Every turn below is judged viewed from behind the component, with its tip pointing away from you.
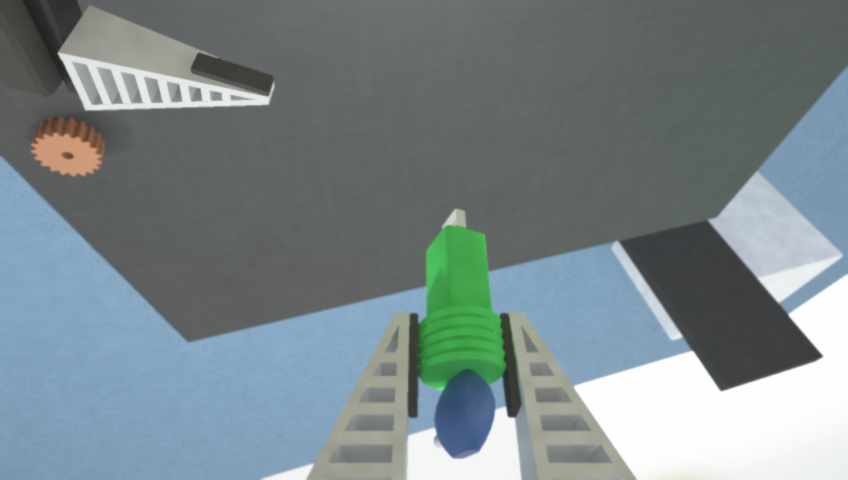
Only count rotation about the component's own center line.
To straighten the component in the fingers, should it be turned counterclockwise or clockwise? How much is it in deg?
23.1 degrees counterclockwise
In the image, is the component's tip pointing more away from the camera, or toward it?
away
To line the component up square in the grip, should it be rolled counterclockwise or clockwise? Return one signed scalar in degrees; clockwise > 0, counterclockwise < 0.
-23.1
